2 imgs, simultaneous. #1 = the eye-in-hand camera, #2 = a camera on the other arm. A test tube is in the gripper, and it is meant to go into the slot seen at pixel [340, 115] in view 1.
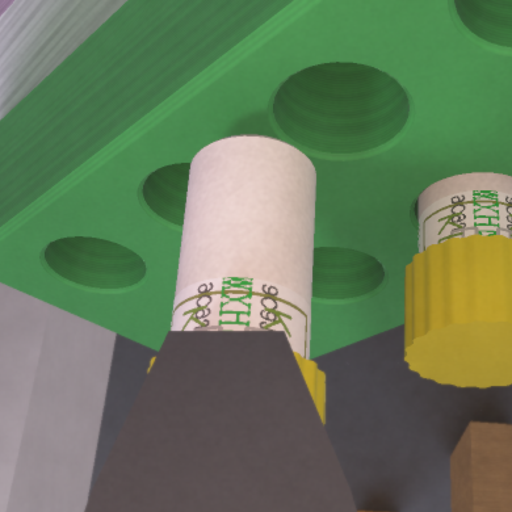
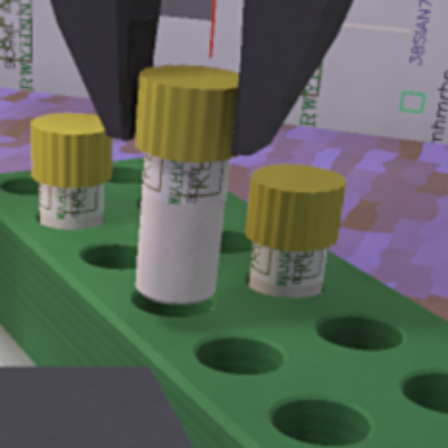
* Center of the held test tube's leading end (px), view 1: (253, 170)
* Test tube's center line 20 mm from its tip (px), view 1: (243, 294)
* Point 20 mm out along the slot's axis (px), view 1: (335, 233)
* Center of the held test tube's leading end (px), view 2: (175, 290)
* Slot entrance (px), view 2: (173, 299)
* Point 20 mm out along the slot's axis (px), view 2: (178, 217)
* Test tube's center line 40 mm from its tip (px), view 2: (192, 107)
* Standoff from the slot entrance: 7.4 mm
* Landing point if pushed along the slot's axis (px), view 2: (173, 321)
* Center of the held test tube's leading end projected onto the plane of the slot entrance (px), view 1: (257, 129)
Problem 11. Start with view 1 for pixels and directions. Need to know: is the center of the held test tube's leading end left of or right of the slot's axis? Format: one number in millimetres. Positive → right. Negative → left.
-11.7
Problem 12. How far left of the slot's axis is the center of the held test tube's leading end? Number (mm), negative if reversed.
11.7
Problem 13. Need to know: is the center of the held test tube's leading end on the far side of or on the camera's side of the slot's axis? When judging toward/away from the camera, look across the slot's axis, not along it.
Far side
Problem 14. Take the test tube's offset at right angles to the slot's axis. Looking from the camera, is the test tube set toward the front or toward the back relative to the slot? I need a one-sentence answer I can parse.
It is set toward the back.
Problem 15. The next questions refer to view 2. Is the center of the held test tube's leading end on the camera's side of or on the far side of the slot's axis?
Camera's side
